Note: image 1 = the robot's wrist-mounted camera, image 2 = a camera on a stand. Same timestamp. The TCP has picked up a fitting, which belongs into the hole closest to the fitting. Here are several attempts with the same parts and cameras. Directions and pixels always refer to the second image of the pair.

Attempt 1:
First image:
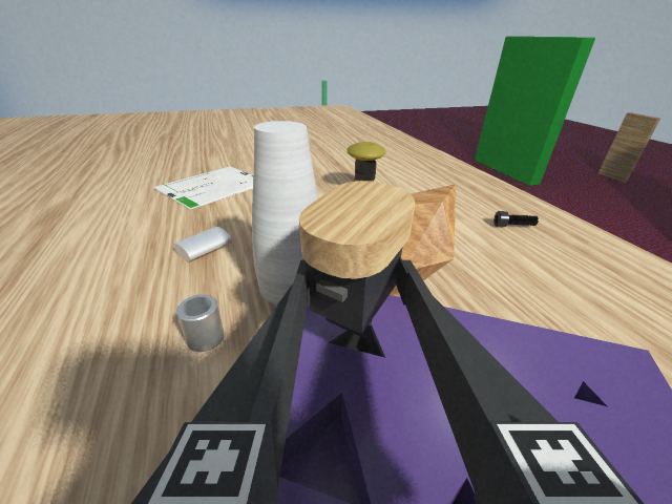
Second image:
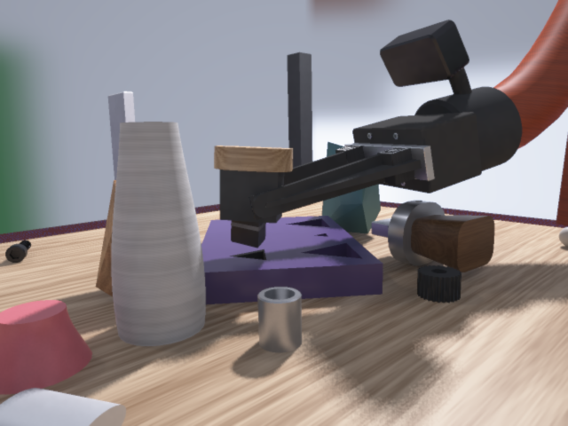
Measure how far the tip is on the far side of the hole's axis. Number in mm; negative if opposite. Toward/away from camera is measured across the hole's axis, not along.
-4.3

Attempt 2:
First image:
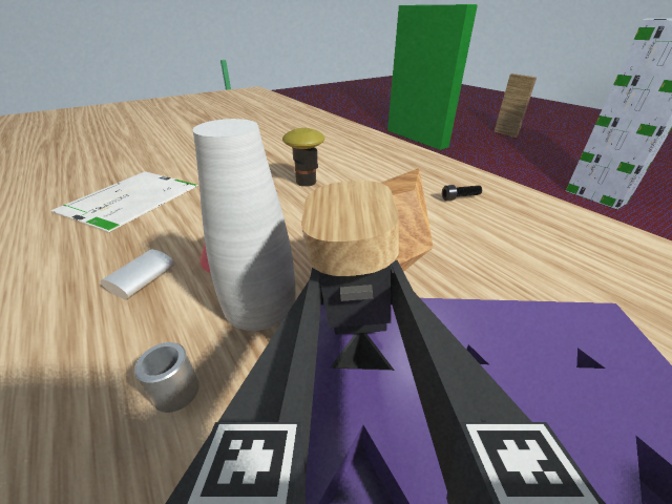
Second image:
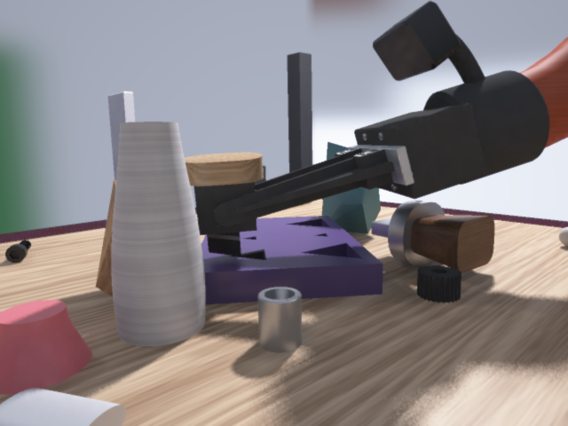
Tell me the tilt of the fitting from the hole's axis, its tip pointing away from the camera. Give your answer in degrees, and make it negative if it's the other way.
6
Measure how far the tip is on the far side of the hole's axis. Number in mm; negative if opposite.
-0.4
